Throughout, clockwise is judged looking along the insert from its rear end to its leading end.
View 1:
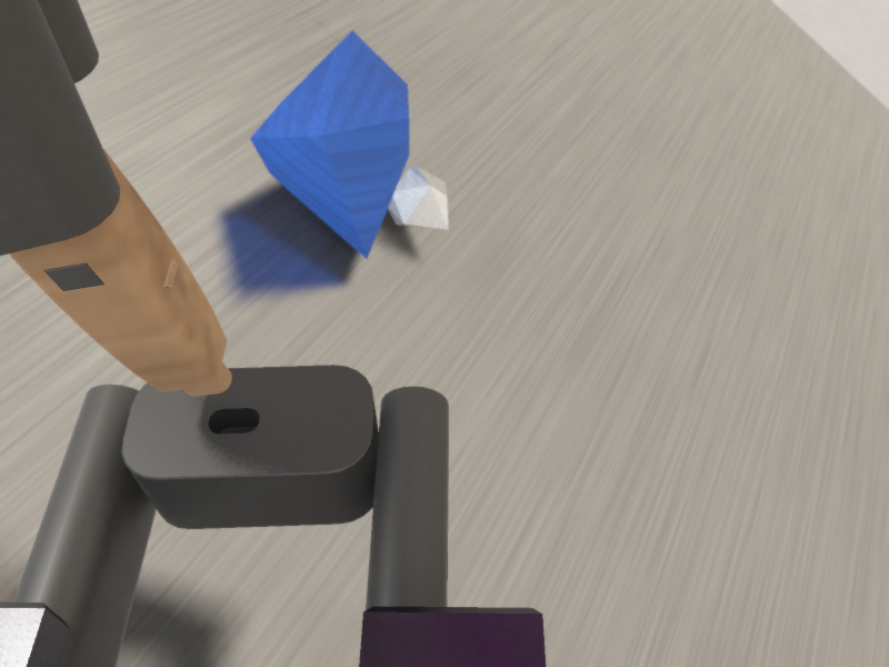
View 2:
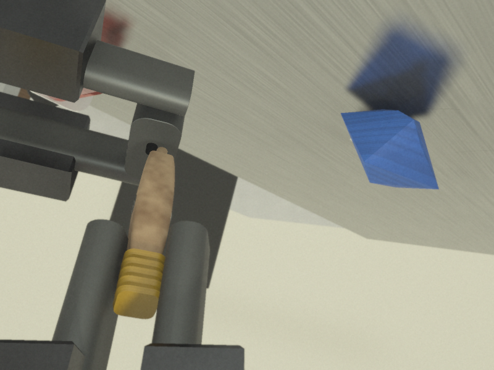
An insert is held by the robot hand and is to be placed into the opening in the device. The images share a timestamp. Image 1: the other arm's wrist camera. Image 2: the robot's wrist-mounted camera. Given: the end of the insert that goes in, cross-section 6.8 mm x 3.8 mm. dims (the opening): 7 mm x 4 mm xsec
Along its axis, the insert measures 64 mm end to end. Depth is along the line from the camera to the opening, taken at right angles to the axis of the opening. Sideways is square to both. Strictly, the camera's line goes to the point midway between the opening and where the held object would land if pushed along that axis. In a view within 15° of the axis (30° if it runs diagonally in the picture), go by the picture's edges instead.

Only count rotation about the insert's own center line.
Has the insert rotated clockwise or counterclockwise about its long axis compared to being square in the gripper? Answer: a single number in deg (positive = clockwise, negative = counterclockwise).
20
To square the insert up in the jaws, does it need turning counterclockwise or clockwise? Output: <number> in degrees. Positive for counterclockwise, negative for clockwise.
20
